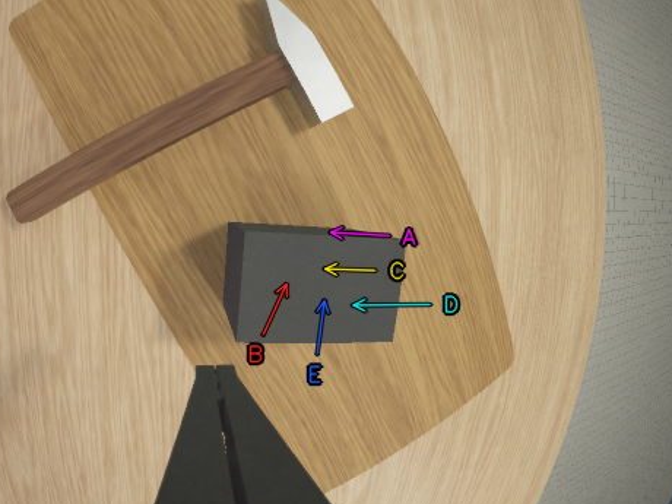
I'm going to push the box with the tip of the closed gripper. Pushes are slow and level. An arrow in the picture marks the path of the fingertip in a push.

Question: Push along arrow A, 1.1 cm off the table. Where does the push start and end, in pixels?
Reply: From (389, 235) to (330, 232)

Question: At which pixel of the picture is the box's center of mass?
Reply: (305, 276)

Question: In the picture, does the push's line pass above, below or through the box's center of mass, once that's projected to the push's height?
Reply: Above it

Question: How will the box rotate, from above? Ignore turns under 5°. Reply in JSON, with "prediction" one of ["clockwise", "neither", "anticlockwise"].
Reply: {"prediction": "anticlockwise"}
